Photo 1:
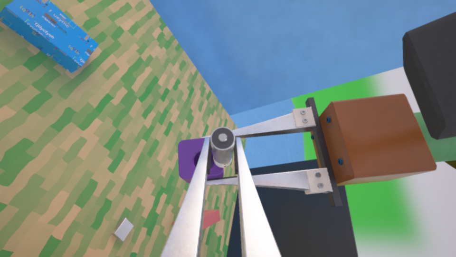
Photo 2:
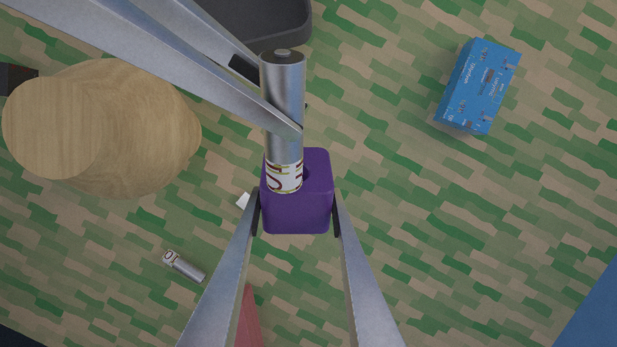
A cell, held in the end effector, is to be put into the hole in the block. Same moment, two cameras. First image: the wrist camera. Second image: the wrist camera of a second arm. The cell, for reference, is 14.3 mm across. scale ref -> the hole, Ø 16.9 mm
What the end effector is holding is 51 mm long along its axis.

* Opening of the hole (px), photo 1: (203, 160)
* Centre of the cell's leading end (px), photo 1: (222, 158)
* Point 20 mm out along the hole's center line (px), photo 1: (201, 153)
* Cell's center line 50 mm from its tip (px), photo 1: (222, 138)
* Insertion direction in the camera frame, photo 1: [0.00, 0.36, 0.93]
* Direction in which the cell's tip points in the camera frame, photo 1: [-0.02, 0.36, 0.93]
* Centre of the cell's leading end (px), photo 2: (284, 182)
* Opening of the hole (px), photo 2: (290, 171)
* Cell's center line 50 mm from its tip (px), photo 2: (282, 55)
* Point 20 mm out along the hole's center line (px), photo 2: (290, 133)
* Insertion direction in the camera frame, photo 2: [-0.04, 0.78, 0.62]
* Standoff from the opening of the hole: 6.3 mm
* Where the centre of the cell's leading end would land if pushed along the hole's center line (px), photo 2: (284, 193)
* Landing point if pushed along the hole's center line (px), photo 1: (222, 160)
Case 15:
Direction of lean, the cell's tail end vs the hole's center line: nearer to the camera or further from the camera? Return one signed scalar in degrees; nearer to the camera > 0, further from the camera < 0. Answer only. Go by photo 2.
+1
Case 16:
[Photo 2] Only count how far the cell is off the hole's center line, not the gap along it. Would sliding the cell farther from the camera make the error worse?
No
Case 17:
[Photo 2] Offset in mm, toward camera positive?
15.2 mm
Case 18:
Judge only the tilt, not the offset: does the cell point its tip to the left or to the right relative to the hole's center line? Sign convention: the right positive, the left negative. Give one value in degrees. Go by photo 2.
0
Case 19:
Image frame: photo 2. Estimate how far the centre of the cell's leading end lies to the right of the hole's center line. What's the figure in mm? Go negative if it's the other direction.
-2.5
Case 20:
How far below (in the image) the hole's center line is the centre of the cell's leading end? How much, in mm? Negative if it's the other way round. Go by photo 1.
+0.4
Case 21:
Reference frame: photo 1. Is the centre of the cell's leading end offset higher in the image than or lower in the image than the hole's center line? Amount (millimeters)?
Lower, 0.4 mm
